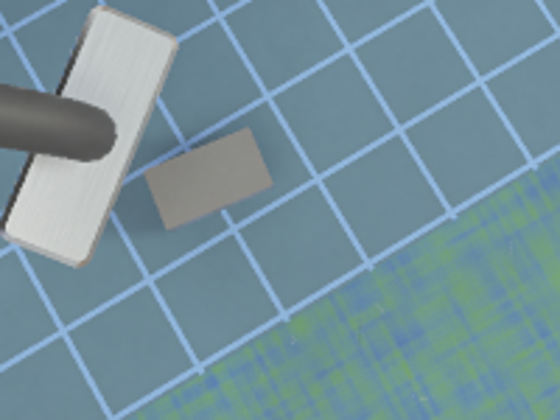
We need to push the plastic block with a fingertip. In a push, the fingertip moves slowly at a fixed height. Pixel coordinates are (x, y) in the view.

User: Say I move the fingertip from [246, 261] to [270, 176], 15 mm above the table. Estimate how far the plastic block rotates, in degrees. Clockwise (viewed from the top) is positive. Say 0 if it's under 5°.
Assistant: -24
